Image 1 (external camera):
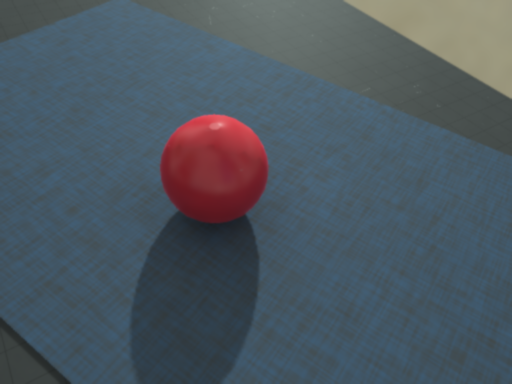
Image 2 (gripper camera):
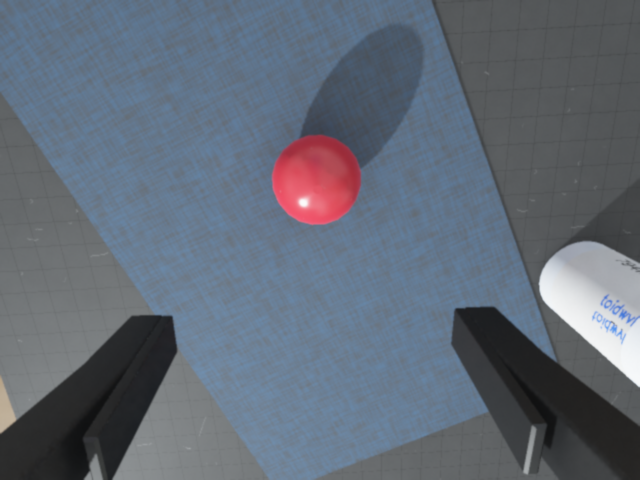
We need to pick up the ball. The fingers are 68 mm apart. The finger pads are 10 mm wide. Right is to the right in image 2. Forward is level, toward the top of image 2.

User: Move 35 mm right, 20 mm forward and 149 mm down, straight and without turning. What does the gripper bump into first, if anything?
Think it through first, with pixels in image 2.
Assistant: Path of the gripper's tip: [314, 329] to [374, 158]
Height above the table: 174 mm to 25 mm
After 130 mm, a finger hits the ball at [303, 181].
Answer: The ball

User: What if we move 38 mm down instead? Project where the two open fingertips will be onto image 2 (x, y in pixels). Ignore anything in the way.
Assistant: [209, 271] and [416, 267]
